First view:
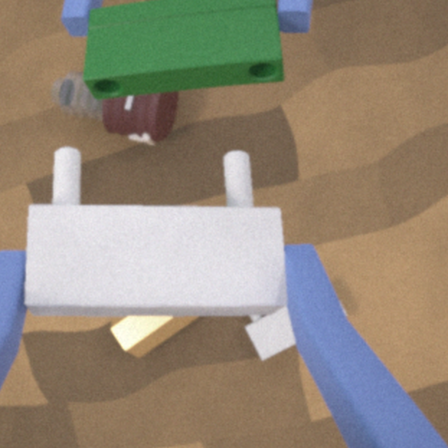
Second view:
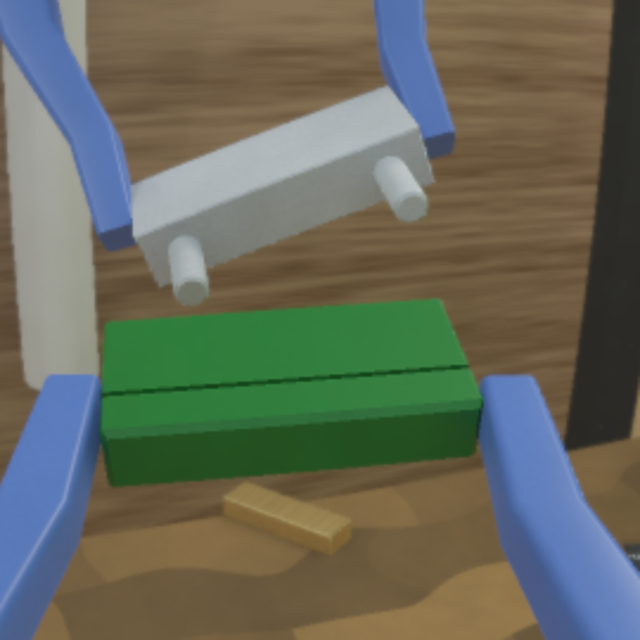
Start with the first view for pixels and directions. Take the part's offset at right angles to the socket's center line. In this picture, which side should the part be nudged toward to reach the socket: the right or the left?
It should be nudged toward the right.
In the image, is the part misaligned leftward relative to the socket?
Yes
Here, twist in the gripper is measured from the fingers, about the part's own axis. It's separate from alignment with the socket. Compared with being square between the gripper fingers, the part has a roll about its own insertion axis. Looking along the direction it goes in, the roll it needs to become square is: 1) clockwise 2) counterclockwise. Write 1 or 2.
2
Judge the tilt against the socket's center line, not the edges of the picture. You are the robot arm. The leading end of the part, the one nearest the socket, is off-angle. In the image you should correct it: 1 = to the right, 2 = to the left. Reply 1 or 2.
1
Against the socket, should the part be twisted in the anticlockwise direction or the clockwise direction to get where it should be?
anticlockwise
